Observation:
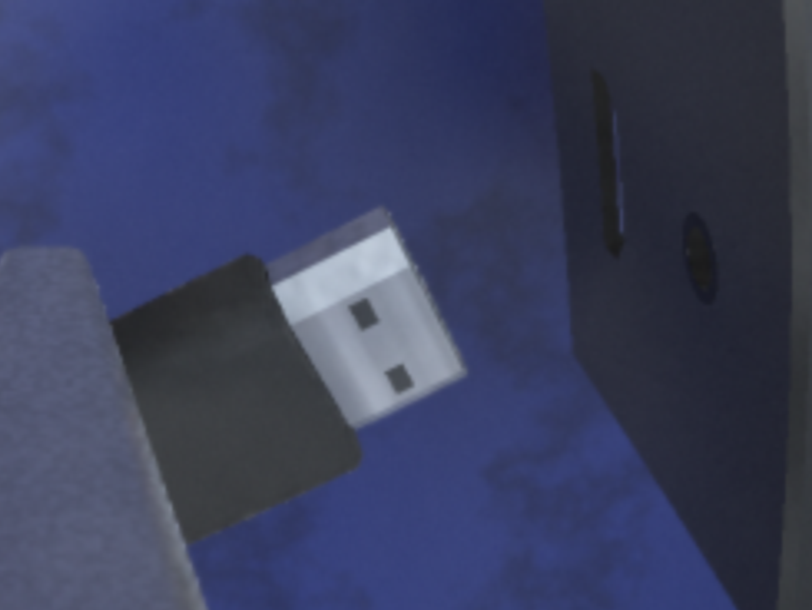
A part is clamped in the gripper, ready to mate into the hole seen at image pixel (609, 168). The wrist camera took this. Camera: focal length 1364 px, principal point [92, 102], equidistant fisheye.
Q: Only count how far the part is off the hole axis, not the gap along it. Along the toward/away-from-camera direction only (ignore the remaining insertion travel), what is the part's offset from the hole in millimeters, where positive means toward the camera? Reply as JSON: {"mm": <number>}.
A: {"mm": 9.9}

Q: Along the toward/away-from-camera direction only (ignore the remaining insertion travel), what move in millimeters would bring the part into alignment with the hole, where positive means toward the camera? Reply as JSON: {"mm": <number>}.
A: {"mm": -9.9}

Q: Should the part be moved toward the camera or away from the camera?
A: away from the camera

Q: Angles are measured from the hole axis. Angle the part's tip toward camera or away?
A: away

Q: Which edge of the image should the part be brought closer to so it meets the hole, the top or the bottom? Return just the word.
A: top

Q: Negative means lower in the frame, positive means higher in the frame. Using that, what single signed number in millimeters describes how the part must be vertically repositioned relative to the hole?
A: +6.7 mm

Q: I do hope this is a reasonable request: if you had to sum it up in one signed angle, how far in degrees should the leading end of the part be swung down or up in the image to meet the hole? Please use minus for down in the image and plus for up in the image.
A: -17°

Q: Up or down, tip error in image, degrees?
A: Up 17°
